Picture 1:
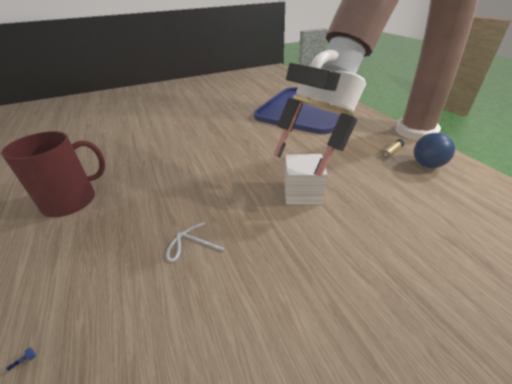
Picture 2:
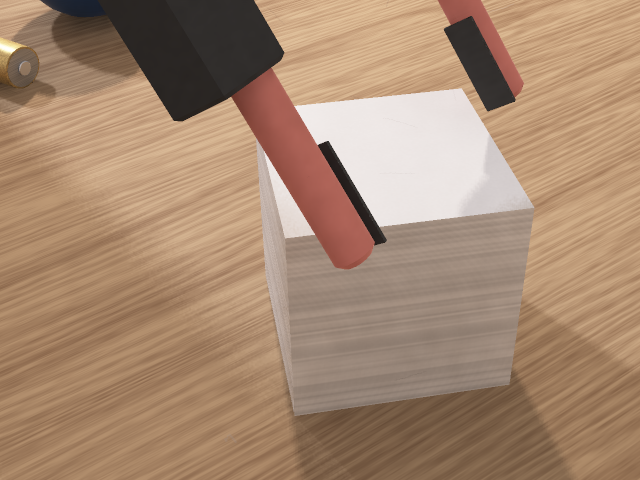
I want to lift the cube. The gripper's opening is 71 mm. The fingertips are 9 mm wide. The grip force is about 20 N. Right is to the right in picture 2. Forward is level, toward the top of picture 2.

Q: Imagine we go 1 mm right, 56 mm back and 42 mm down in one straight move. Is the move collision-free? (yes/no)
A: no
